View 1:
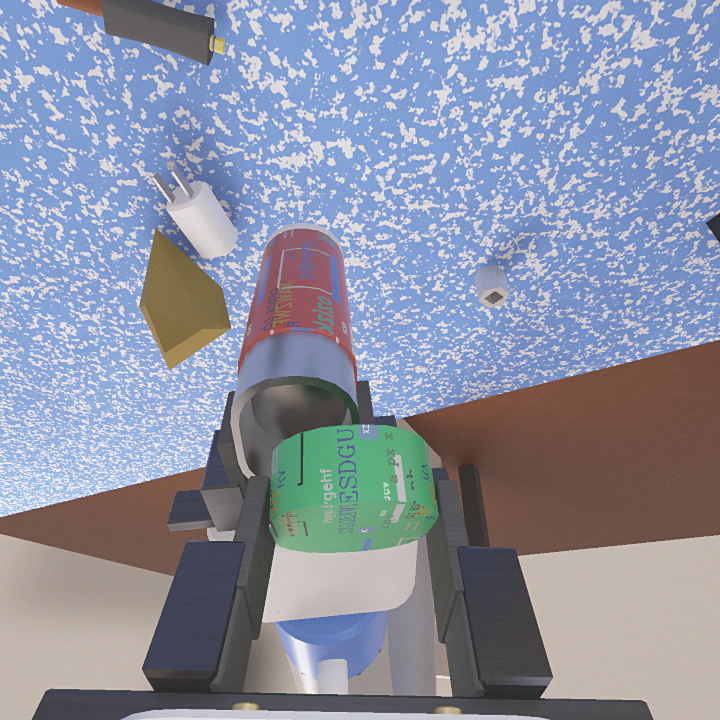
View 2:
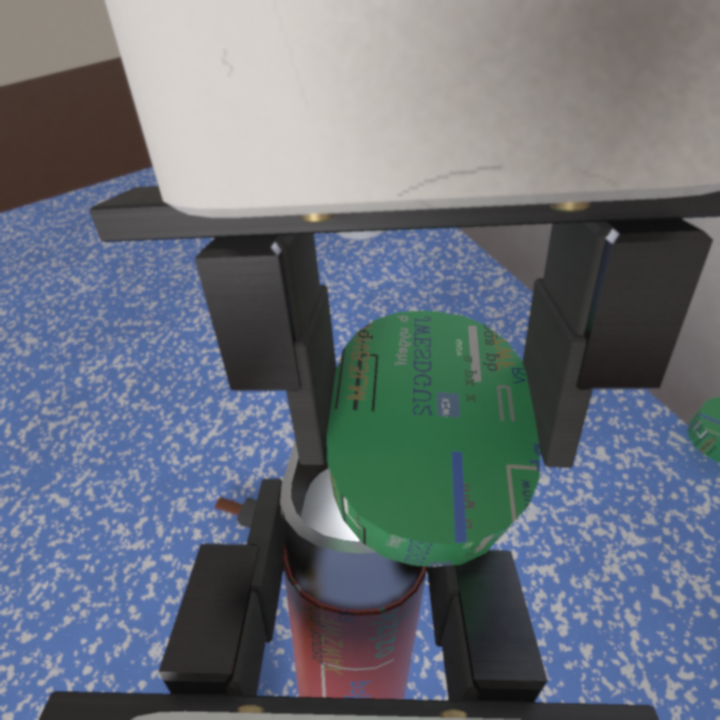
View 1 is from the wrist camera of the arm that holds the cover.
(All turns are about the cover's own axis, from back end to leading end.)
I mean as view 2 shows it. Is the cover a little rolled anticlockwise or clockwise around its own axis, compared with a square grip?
clockwise
